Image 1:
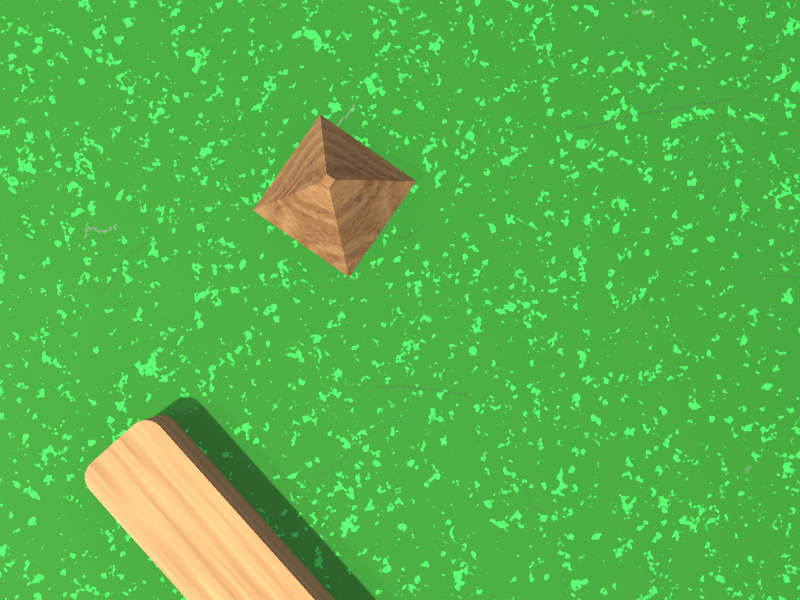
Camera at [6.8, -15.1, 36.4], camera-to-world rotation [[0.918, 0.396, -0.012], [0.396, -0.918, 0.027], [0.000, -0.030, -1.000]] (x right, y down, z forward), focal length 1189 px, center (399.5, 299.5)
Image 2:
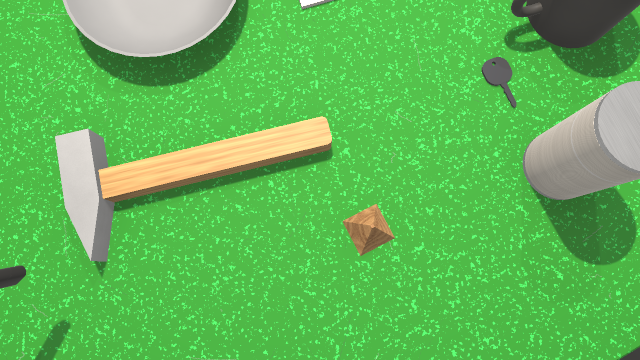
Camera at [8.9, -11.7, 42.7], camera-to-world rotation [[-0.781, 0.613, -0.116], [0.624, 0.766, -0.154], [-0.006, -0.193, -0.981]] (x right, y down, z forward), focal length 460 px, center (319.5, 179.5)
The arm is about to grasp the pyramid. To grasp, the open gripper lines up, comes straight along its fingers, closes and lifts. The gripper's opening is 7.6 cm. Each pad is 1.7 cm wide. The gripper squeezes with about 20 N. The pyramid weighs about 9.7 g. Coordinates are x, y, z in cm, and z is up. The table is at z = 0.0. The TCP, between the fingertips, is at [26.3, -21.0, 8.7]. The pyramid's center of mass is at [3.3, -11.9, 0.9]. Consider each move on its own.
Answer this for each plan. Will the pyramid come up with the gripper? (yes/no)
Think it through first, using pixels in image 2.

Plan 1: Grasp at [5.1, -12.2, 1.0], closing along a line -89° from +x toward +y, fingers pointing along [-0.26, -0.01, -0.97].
Open fingertips: [324, 206] and [379, 271]
Their height above the table: 1.0 cm
Way in: clear.
The fingers overlap it by 0.5 cm from their tips.
They meet a corner or a slope.
That's too steep for friction to hold.
Answer: no

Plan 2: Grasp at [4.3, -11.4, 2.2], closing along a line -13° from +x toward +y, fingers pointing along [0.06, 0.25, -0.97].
Open fingertips: [326, 259] and [404, 220]
Their height above the table: 2.2 cm
Way in: clear.
The fingers overlap it by 1.4 cm from their tips.
Width at the pads: 1.5 cm
Once gripped, the pads press on it about 25° from head-on.
Weight: about 9.7 g
Center of mass: [369, 228]
The pads can hold that.
Answer: yes
